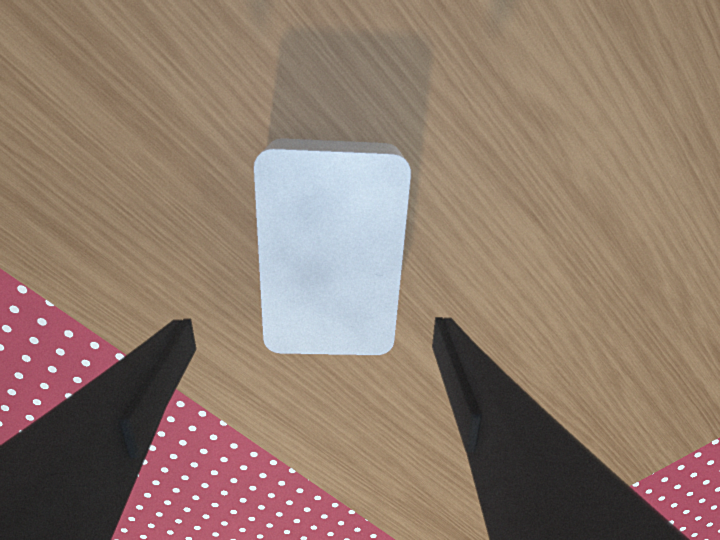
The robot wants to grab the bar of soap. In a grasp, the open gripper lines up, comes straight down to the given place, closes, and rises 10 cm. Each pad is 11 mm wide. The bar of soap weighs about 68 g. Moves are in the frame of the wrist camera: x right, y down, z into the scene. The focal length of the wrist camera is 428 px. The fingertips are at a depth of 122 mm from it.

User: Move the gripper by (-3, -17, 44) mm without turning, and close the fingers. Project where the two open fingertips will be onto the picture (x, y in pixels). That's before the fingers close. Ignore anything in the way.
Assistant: (229, 271) and (405, 271)

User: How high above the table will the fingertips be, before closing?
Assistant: 8 mm

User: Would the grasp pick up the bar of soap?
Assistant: Yes

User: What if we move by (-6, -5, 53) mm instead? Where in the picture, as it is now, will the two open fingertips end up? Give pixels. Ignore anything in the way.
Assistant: (230, 302) and (396, 301)

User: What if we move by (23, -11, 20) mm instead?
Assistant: (288, 291) and (491, 290)
